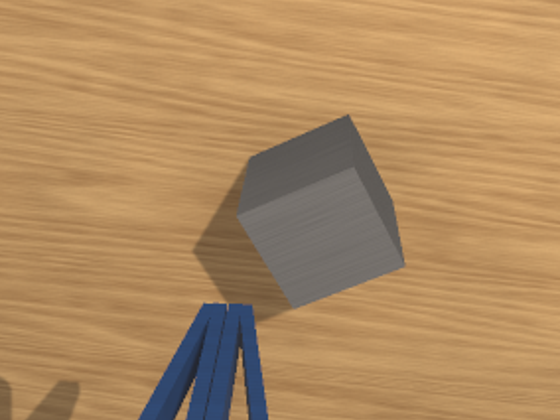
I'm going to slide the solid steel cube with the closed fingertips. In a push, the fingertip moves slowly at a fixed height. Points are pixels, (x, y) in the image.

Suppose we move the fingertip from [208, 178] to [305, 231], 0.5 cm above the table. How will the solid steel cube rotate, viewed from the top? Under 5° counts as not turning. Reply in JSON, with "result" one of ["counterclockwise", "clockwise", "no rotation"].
{"result": "counterclockwise"}
